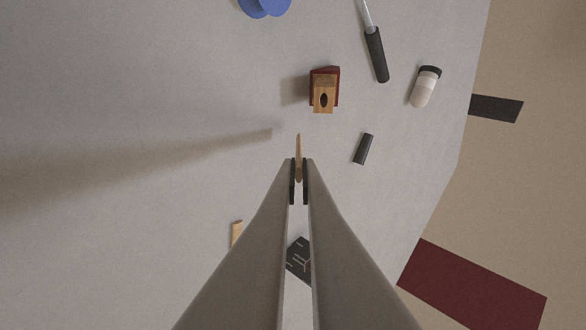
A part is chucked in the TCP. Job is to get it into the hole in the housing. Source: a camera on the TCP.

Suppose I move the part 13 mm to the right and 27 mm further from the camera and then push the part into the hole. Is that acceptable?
No. That move goes the wrong way. Swing the part's back end 4° to the left and 8° further from the camera, pivoting on its leading end. Shift the part 13 mm to the right and 27 mm nearer to the camera. Then guide it straight in.
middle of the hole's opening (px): [323, 100]
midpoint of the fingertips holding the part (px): [298, 165]
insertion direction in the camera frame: [0.11, -0.49, 0.86]
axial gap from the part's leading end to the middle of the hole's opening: 7 mm
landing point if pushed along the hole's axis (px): [299, 134]
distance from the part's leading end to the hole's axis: 30 mm
